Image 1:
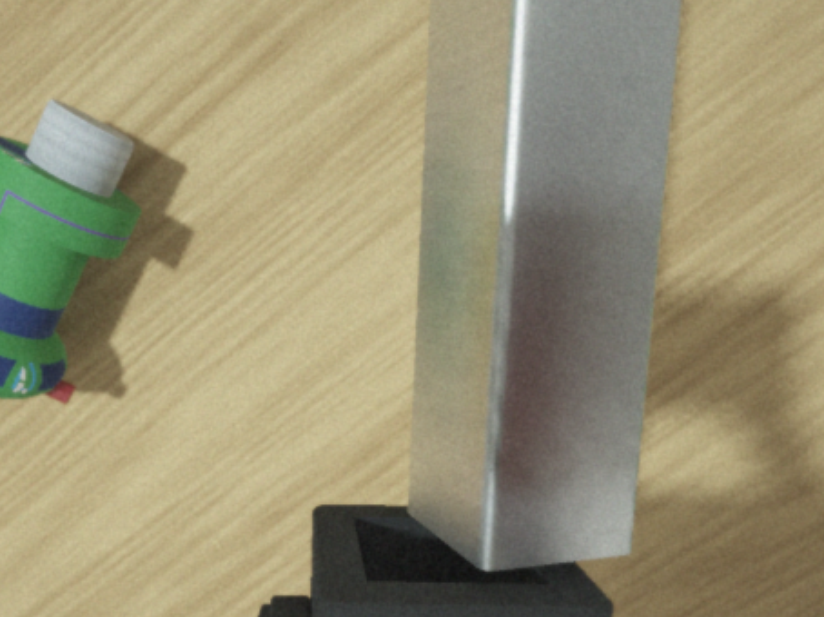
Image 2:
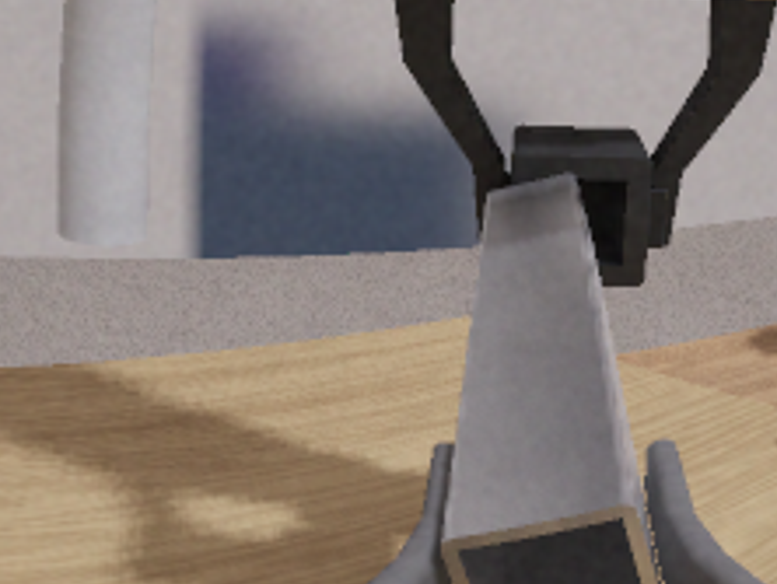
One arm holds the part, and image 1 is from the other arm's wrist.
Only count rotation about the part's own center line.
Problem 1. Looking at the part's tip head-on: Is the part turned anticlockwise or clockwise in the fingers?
clockwise

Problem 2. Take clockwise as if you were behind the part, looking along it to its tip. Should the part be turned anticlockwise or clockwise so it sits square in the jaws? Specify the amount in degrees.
14° clockwise

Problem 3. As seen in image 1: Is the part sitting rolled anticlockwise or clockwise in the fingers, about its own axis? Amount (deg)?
14° anticlockwise

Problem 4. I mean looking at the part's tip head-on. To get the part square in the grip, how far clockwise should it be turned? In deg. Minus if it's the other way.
-14
